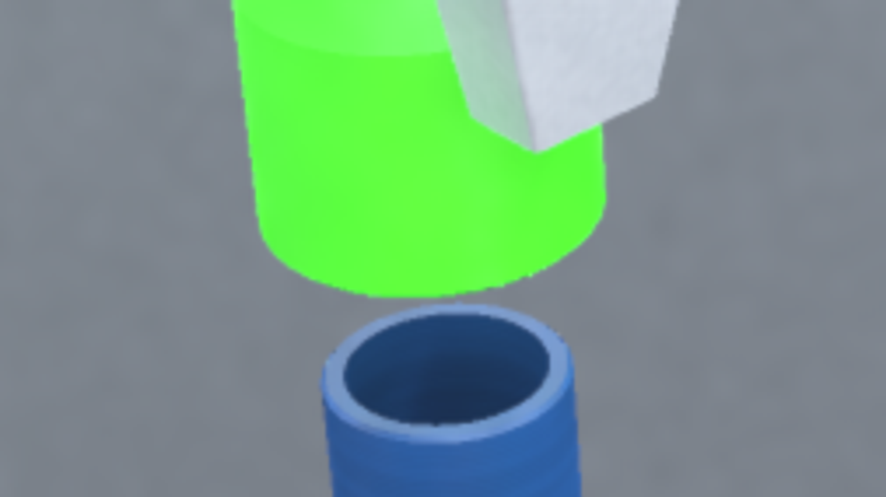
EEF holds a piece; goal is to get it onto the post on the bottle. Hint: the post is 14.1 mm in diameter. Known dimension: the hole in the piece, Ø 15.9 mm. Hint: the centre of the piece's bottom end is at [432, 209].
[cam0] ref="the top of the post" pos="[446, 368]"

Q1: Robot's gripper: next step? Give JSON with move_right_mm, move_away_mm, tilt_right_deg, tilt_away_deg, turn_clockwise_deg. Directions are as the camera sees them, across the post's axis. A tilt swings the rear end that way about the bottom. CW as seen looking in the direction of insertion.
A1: {"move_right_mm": 0.0, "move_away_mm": -0.3, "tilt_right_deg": 0, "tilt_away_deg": 0, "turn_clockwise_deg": 0}
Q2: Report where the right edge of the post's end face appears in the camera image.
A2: [572, 357]
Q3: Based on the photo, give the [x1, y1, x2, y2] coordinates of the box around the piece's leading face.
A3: [260, 122, 605, 300]
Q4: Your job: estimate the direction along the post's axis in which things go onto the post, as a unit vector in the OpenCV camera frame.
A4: [0.07, 0.78, 0.63]
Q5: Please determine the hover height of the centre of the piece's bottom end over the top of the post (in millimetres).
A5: 10.1 mm
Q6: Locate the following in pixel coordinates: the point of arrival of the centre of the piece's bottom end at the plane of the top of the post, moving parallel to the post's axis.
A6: [446, 366]
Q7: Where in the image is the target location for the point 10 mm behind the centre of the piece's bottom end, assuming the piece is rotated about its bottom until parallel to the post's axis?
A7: [418, 45]
